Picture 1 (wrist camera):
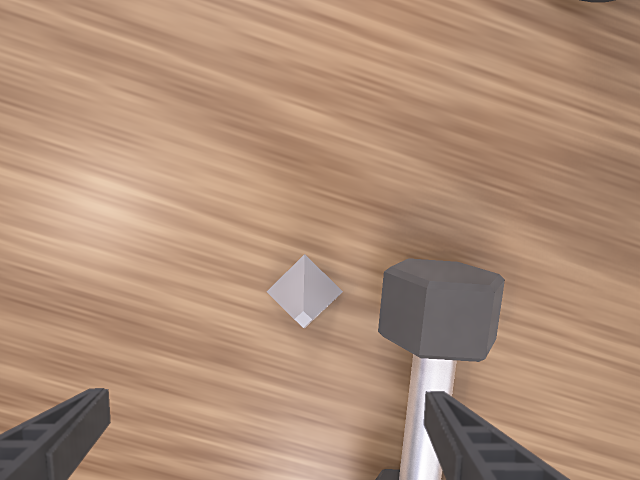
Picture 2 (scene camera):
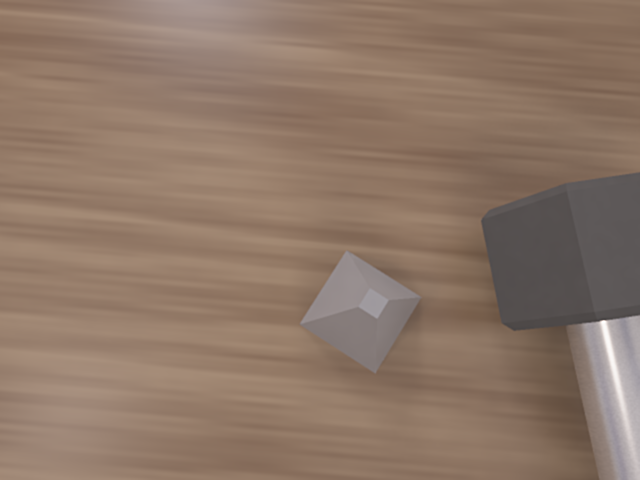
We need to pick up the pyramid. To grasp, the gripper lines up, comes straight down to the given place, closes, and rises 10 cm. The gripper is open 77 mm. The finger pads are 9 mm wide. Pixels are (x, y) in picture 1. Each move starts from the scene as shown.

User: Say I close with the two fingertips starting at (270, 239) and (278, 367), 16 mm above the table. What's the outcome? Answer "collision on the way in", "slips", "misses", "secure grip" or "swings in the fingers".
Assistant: slips

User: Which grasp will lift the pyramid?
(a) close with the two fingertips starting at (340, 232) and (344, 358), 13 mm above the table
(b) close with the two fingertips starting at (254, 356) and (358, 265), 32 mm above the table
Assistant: (b)

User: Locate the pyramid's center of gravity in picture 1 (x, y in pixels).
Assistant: (304, 299)

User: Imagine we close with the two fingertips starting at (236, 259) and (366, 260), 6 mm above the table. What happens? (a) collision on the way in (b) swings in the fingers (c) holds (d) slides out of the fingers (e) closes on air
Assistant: a

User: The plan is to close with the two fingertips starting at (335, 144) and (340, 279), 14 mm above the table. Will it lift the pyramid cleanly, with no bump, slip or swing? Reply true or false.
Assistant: false

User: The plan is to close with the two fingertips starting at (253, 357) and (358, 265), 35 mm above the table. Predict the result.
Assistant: It's held firmly, and lifts cleanly.

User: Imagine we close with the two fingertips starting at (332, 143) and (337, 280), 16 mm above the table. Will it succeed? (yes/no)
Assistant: no

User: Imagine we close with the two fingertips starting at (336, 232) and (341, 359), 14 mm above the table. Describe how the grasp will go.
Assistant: It slips out as the fingers close.

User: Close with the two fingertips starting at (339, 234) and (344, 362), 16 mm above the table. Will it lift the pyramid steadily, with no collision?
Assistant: No.

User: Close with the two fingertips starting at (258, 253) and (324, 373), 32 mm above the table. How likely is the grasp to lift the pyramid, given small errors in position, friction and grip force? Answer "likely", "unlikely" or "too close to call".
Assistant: too close to call
